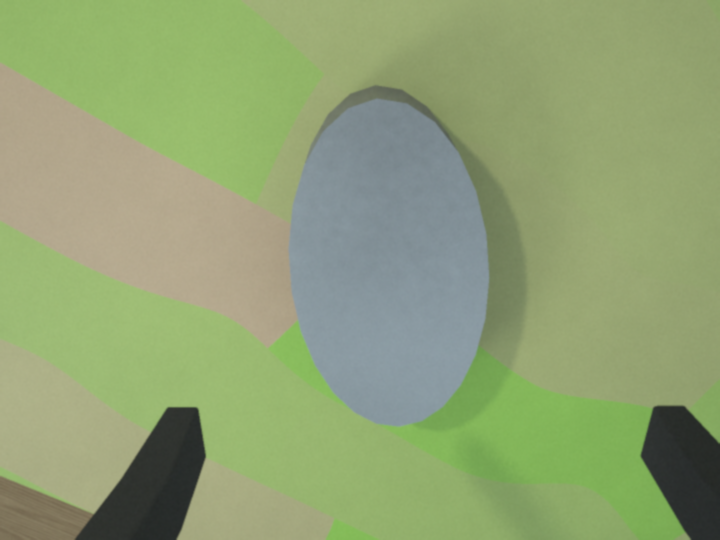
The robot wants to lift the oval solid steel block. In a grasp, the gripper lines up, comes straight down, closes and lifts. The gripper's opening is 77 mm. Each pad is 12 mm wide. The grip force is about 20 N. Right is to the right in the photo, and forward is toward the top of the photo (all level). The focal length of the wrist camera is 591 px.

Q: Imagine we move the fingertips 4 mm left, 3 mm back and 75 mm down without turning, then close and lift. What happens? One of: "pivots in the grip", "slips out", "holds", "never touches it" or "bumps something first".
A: holds

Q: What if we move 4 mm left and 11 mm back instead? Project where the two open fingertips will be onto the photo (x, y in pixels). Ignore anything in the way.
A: (189, 480) and (612, 479)
